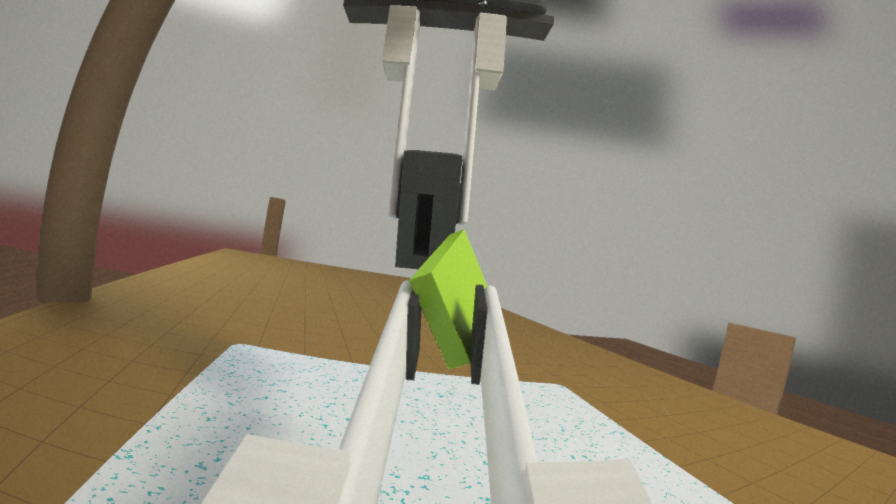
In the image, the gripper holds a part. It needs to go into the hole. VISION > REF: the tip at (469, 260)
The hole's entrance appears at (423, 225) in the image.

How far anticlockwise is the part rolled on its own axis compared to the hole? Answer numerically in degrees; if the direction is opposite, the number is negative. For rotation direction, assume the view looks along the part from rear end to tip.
28.2

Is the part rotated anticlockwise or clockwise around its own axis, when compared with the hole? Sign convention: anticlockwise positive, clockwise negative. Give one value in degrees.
28.2

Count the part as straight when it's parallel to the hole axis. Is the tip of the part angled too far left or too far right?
Too far right

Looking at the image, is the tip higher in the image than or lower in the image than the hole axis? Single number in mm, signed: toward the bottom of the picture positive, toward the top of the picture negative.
13.9

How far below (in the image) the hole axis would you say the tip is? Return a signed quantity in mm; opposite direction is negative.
13.9

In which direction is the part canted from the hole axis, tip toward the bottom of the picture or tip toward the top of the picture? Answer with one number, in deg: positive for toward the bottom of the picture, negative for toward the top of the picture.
2.3

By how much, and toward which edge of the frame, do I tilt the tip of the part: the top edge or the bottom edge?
2.3° toward the top edge

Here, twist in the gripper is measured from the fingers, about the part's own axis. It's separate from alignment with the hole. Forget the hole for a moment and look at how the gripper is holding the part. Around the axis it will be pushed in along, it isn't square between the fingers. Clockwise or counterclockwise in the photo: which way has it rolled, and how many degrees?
counterclockwise, 26.1 degrees

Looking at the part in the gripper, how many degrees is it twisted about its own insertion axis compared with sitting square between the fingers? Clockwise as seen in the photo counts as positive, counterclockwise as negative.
-26.1°
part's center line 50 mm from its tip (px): (453, 295)
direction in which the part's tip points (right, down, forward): [0.15, -0.20, 0.97]
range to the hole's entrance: 18.6 cm

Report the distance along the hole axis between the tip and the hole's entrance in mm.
Can't tell exactly from nearly end-on: roughly 0 to 16 mm. A look from the side would help.
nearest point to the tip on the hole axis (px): (422, 228)
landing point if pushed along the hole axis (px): (468, 256)
